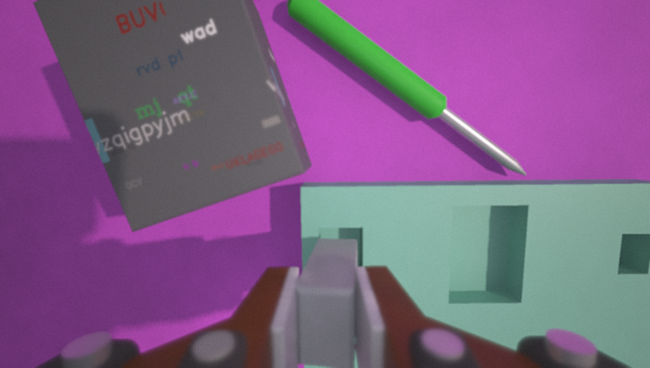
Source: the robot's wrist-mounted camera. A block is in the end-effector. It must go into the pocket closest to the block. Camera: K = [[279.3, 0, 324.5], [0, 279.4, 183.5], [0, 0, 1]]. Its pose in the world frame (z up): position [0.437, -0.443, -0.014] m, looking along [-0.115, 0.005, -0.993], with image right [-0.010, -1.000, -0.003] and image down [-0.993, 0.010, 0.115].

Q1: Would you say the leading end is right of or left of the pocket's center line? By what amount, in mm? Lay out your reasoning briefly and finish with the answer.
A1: Leading end at [338, 264], pocket at [341, 256]
Gap along the axis ≈ 2.9 mm
Pushed straight in, it lands at [337, 260]
Its miss has a component of 3.6 px left
Scale that way ≈ 3.0 px/mm
Offset = 3.6 / 3.0 = 1.2 mm
Answer: left, 1.2 mm

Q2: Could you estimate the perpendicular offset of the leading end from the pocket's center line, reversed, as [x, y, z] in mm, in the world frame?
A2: [1.3, -1.0, 0.0]

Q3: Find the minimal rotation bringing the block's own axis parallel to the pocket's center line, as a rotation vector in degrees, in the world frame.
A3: [7, 0, 0]

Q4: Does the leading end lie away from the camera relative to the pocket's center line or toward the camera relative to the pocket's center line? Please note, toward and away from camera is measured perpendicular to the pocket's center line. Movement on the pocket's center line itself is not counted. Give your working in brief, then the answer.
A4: Leading end at [338, 264], pocket at [341, 256]
Gap along the axis ≈ 2.9 mm
Pushed straight in, it lands at [337, 260]
Its miss has a component of 3.4 px away from the camera
Scale that way ≈ 2.89 px/mm
Offset = 3.4 / 2.89 = 1.2 mm
Answer: away

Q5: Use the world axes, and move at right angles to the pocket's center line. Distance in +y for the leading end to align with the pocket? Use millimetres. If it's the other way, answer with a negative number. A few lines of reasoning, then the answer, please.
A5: Move right ≈ 1.2 mm, along [0.12, -0.99, 0.00]
Move away from the camera ≈ -1.2 mm, along [-0.99, -0.12, 0.00]
y: 1.2 × -0.99 + -1.2 × -0.12 = -1.0 mm
Answer: -1.0

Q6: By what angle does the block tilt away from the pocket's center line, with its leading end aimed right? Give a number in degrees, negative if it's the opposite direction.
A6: 7

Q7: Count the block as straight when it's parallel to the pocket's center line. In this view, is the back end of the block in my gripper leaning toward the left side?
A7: Yes
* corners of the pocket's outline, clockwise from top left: [318, 227], [363, 227], [362, 284], [319, 285]
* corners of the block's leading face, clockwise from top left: [322, 240], [354, 241], [354, 287], [323, 285]
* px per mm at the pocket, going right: 3.0
